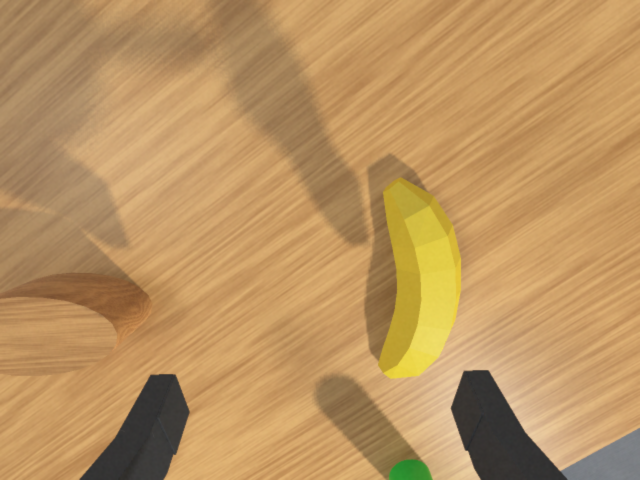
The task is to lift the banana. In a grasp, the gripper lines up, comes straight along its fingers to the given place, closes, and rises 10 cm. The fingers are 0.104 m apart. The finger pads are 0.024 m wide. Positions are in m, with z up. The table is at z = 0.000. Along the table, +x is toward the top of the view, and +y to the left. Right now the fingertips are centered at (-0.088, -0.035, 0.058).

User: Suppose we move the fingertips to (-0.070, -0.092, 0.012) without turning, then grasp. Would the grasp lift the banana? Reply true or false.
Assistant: true

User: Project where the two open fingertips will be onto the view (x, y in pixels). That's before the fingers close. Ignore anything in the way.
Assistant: (329, 300) and (537, 298)

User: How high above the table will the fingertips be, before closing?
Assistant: 0.012 m

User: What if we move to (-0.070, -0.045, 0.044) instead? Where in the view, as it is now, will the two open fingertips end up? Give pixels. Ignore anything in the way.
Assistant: (216, 333) and (470, 330)

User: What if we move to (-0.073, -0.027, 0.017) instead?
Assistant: (196, 312) and (410, 310)

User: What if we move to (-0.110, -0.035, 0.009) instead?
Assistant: (221, 370) and (417, 368)

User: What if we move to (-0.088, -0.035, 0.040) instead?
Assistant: (198, 366) and (440, 363)

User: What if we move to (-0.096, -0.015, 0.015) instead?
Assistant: (178, 353) and (383, 350)

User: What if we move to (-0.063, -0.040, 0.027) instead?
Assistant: (216, 301) and (446, 298)

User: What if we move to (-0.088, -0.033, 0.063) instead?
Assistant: (173, 402) and (457, 399)

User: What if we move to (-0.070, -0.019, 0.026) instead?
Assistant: (170, 314) and (397, 312)
